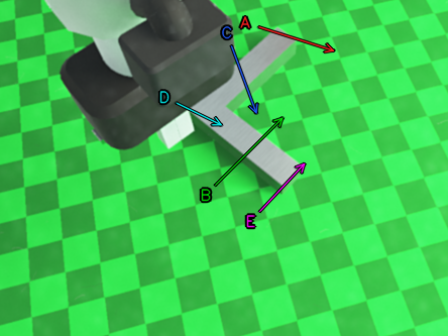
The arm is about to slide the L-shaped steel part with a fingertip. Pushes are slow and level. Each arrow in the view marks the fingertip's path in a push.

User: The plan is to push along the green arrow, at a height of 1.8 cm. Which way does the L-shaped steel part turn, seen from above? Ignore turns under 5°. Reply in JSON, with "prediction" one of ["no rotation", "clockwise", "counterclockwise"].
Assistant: {"prediction": "counterclockwise"}
